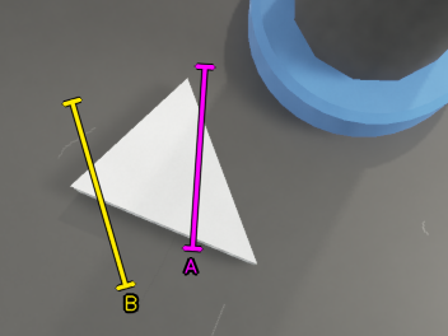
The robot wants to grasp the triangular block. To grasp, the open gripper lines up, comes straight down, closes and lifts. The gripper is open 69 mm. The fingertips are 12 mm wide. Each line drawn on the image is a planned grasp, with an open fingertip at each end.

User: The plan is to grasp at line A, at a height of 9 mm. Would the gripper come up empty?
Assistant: No
